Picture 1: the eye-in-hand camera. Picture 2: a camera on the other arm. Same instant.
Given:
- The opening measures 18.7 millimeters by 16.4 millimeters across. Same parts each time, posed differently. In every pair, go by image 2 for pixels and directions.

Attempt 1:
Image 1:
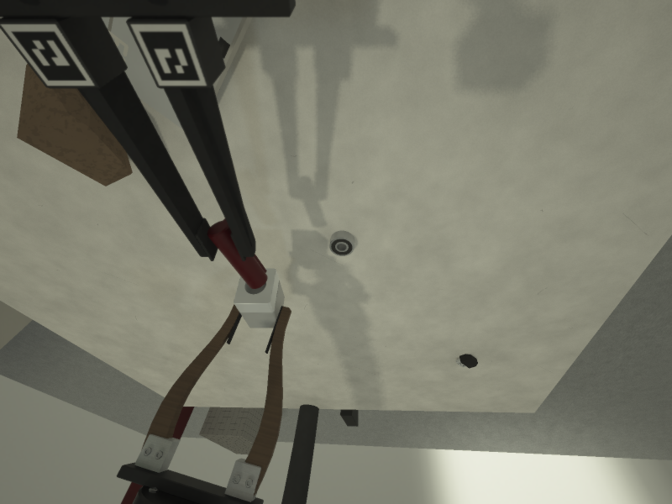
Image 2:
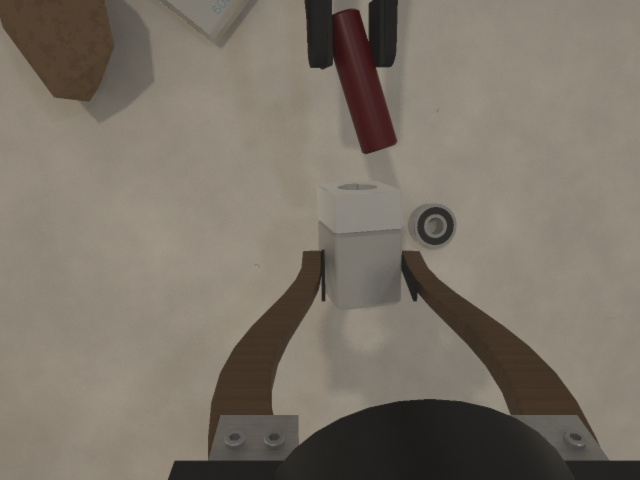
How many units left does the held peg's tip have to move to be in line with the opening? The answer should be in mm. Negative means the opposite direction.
9.1
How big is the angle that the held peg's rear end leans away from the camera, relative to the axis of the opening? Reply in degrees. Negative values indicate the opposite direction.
2
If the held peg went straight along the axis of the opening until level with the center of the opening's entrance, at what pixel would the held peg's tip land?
[380, 188]

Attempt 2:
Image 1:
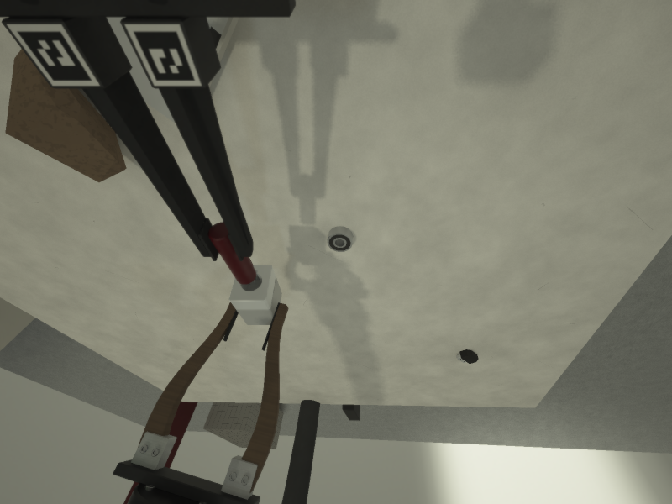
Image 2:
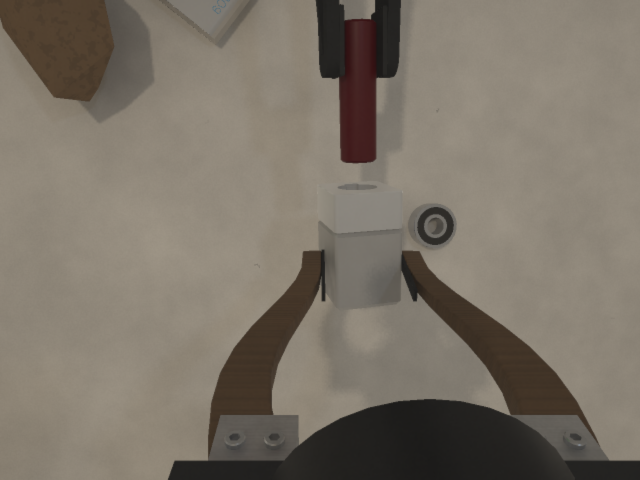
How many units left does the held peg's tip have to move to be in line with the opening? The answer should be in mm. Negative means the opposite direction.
0.5
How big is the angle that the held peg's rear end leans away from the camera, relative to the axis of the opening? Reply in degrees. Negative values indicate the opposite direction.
-2
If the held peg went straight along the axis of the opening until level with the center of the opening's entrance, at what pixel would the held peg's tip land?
[358, 187]

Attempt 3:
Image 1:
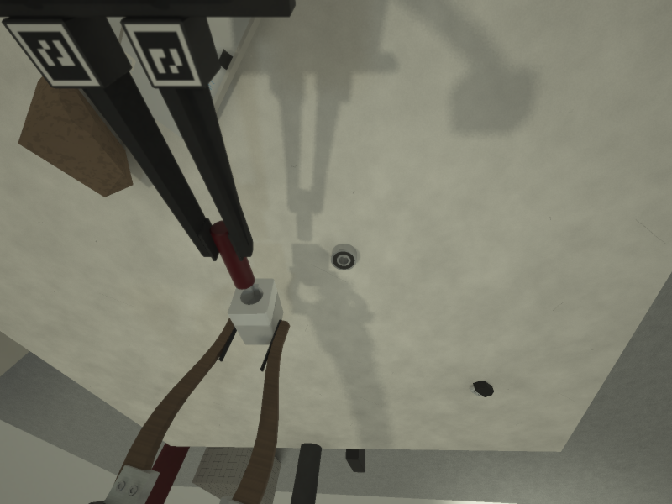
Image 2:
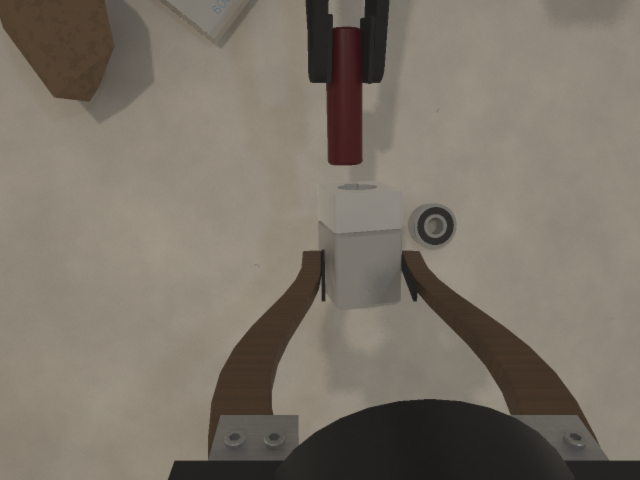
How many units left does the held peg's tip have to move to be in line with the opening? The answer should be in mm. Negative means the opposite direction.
-4.9
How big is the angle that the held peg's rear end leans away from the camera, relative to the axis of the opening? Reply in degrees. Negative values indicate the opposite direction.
0
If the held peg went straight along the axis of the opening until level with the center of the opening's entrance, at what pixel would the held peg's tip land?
[345, 186]
